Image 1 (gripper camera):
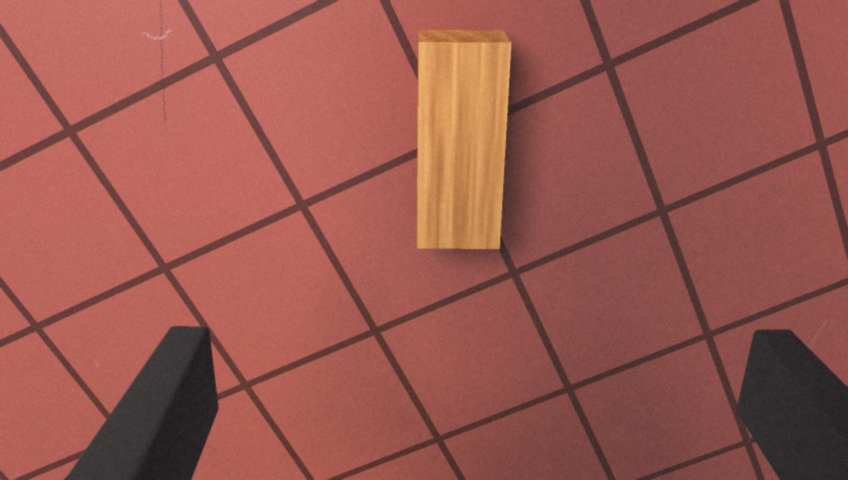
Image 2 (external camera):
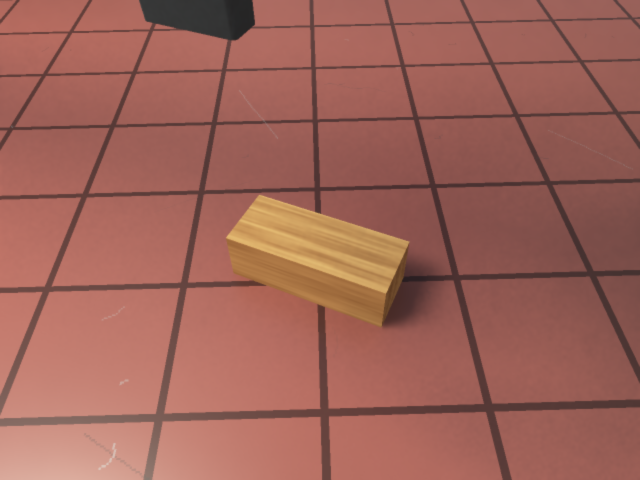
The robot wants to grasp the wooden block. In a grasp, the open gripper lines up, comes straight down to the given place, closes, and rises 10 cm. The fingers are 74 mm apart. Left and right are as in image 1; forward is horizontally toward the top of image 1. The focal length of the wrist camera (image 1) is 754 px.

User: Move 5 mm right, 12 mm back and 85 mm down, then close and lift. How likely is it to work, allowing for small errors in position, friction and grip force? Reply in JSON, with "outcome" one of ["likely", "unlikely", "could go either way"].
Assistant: {"outcome": "unlikely"}

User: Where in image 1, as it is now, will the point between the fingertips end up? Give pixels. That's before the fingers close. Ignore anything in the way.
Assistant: (471, 217)

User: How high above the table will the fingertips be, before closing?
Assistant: 20 mm

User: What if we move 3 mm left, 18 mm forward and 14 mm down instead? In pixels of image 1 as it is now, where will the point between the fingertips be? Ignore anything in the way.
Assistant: (458, 211)

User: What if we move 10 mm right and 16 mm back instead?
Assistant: (547, 459)
